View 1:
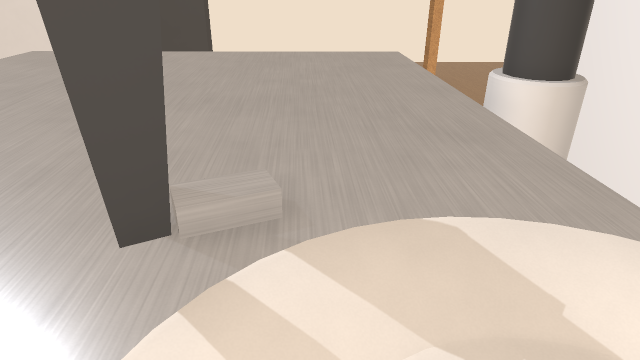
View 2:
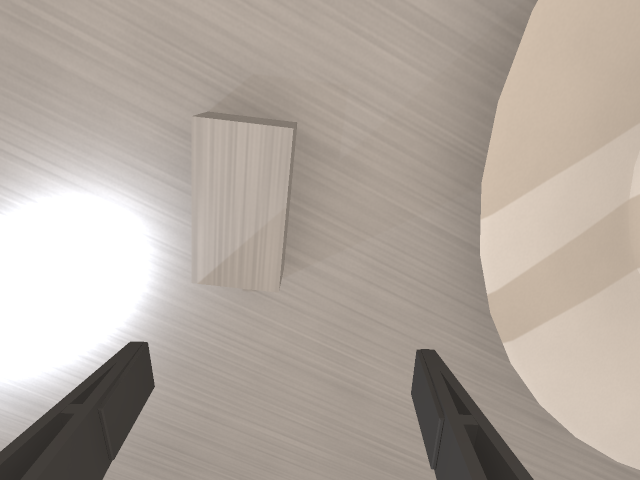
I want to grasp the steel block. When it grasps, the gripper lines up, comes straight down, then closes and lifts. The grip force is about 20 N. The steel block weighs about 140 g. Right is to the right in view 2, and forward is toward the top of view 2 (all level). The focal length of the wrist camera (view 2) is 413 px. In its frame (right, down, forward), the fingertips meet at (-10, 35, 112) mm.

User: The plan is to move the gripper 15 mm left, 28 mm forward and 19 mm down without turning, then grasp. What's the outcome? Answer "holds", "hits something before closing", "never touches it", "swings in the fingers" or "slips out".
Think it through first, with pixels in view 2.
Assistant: Open fingertips: (112, 244) and (356, 250)
Their height above the table: 9 mm
Way in: clear.
The fingers overlap it by 6 mm from their tips.
Width at the pads: 26 mm
Once gripped, the pads press on it head-on.
Weight: about 140 g
Center of mass: (243, 203), 13 mm horizontally from the middle of where it's gripped
The pads can hold that.
Answer: holds
